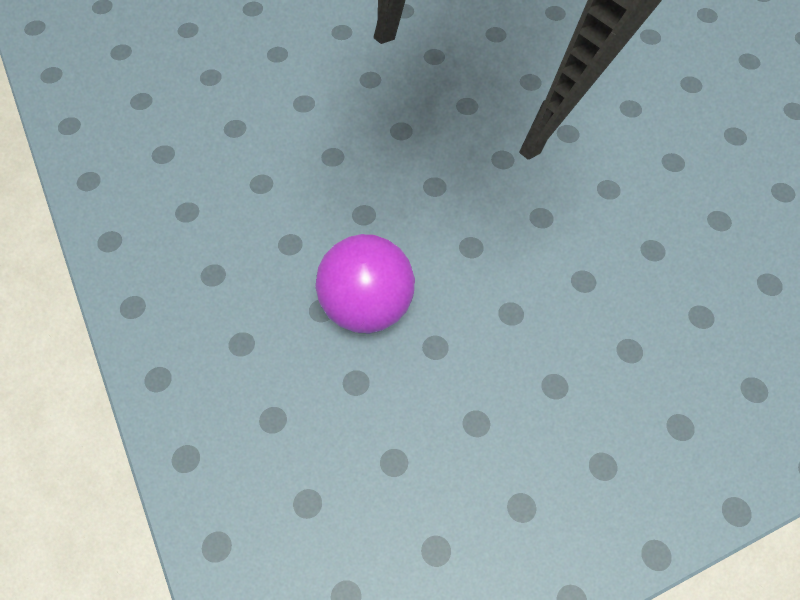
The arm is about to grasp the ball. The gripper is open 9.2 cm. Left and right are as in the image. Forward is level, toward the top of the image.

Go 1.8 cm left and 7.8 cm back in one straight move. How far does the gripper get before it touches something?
All the way
